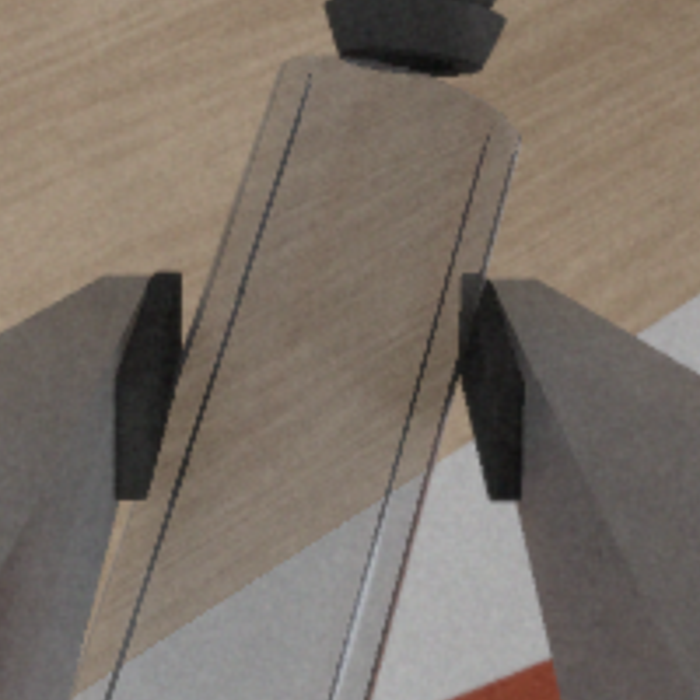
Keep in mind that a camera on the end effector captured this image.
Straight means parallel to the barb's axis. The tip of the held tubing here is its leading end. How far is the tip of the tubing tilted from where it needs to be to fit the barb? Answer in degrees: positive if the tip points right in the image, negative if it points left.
+11°
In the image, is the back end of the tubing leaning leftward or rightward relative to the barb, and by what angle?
Leftward, 11°
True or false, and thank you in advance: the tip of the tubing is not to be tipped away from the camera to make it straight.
True
